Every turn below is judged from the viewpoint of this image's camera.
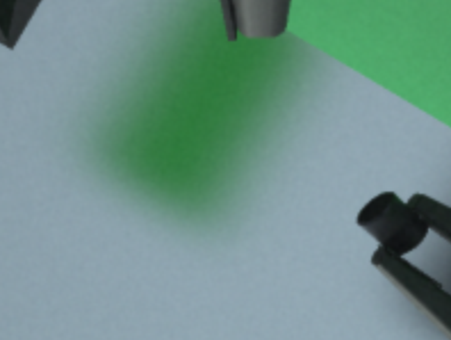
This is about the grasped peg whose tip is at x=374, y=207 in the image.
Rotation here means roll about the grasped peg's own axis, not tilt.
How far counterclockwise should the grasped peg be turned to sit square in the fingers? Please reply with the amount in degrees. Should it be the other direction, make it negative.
22.4

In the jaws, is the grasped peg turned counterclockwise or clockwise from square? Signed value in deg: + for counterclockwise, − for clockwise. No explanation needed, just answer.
-22.4
